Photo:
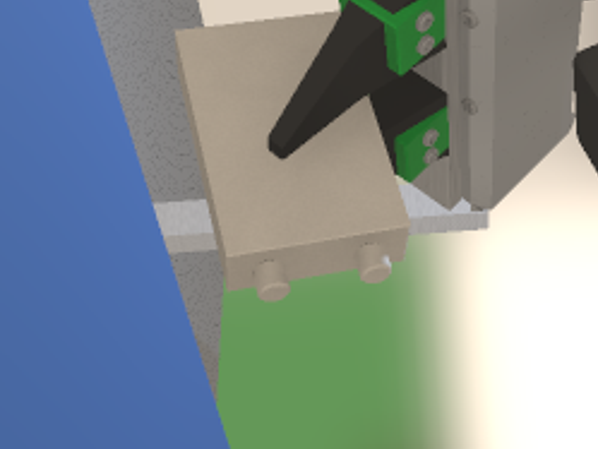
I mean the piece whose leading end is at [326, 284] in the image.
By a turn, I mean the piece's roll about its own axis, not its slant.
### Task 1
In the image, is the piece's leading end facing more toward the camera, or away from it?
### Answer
Toward
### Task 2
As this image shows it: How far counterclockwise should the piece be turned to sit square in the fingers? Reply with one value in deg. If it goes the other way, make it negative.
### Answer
9
